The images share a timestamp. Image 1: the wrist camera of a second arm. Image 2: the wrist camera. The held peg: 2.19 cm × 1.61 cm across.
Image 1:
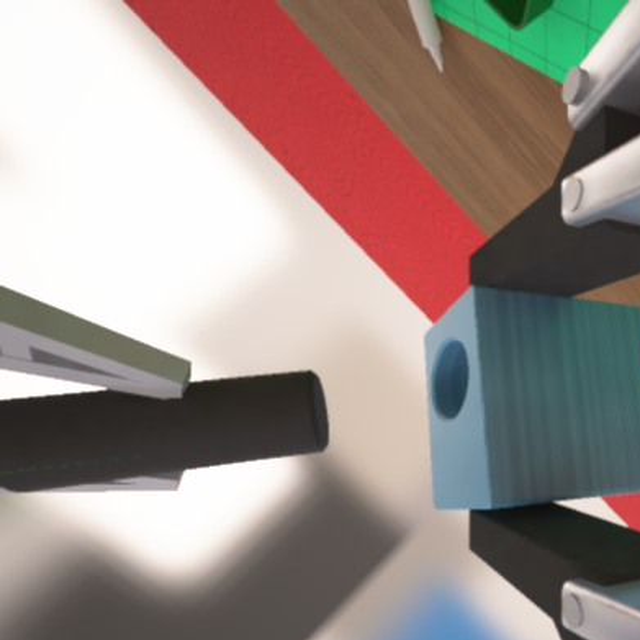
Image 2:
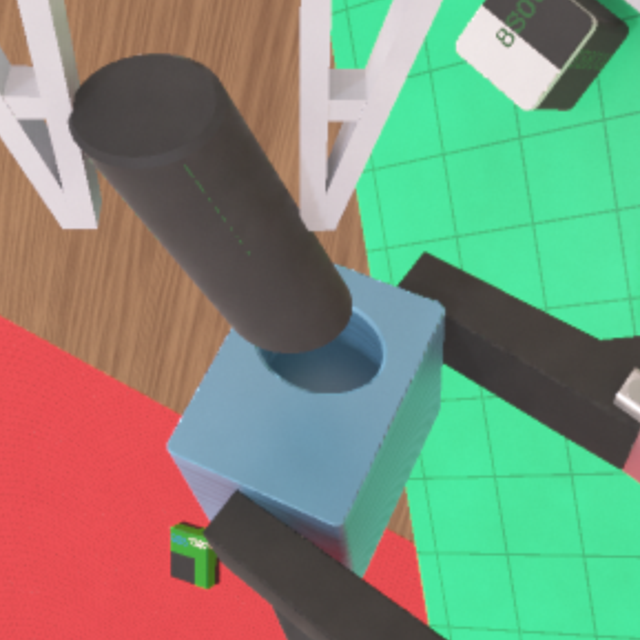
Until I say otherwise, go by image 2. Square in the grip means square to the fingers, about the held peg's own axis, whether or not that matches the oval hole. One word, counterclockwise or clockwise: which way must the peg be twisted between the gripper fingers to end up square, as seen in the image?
counterclockwise
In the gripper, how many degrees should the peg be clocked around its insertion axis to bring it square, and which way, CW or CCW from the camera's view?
28° CCW
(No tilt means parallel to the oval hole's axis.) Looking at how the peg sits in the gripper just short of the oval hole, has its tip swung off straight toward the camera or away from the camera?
Its tip has swung 5° toward the camera.
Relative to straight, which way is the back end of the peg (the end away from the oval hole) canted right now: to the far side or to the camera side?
Far side
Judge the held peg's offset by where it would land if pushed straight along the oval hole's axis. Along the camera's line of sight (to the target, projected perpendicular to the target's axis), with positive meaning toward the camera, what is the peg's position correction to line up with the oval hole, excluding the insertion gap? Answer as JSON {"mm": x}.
{"mm": -6}
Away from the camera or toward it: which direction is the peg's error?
Toward the camera.
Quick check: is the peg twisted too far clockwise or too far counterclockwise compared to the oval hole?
clockwise
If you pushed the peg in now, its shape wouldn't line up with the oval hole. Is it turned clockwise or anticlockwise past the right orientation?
It's turned clockwise past it.
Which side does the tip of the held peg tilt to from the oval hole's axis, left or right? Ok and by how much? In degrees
Right, 14 degrees
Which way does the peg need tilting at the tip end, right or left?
Left
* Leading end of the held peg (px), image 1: [322, 411]
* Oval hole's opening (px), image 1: [448, 380]
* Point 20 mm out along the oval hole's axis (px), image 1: [356, 377]
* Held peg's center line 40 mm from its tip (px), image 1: [77, 439]
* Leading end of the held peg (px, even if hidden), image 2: [289, 306]
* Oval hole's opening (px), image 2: [319, 343]
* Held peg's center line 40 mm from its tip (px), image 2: [174, 149]
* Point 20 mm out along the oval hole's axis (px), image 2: [309, 288]
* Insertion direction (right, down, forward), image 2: [0.09, 0.43, 0.90]
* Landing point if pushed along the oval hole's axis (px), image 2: [305, 378]
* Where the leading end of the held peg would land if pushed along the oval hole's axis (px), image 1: [451, 410]
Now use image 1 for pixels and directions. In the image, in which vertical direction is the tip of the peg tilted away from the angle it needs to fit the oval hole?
Up
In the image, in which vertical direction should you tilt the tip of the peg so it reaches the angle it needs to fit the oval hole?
Down
